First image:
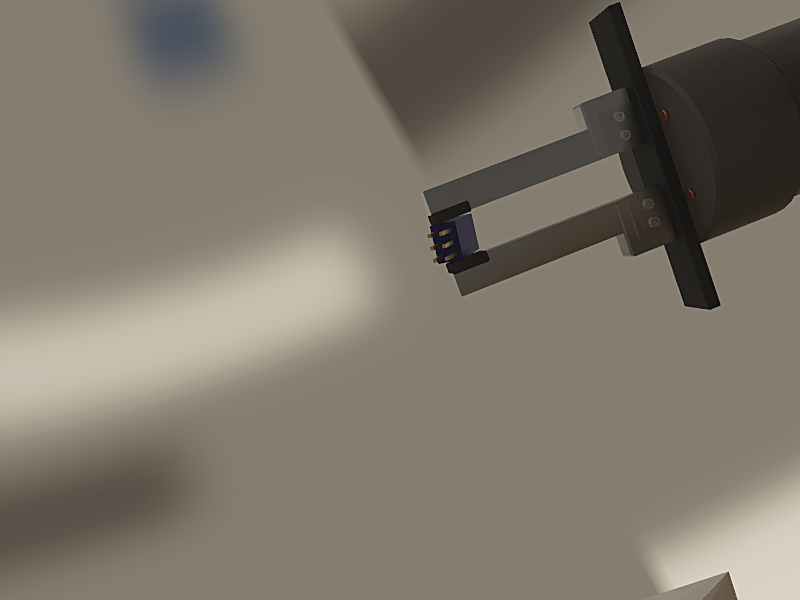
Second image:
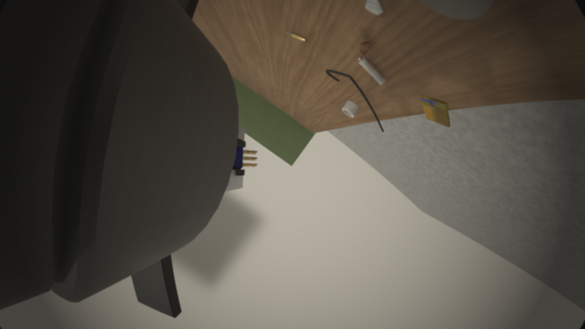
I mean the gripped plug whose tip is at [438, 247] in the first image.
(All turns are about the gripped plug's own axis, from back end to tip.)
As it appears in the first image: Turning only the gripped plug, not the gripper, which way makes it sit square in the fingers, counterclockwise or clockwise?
counterclockwise

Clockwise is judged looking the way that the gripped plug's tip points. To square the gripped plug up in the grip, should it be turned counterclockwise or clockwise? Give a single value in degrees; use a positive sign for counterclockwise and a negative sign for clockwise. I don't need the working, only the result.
-8

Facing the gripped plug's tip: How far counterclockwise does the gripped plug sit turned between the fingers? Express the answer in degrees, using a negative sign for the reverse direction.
-8

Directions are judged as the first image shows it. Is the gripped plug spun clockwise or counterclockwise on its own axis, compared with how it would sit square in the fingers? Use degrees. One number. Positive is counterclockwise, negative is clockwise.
-8
